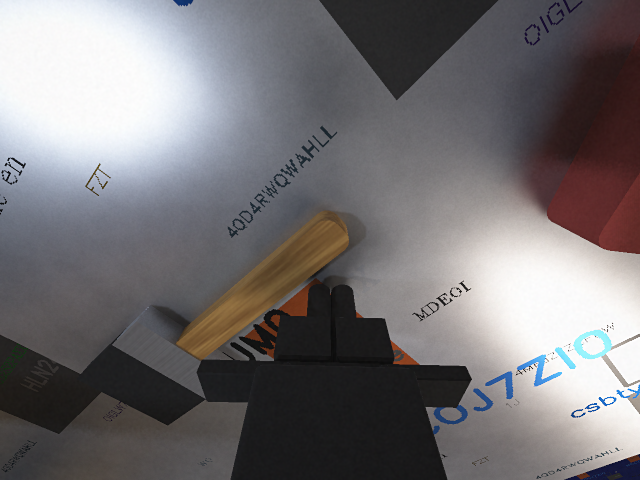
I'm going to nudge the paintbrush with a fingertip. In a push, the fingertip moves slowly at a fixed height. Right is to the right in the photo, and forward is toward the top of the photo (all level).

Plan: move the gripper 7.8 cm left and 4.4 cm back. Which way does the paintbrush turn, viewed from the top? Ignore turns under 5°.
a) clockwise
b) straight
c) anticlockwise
b

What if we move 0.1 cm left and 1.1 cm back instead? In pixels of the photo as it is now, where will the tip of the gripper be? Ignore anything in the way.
(328, 313)
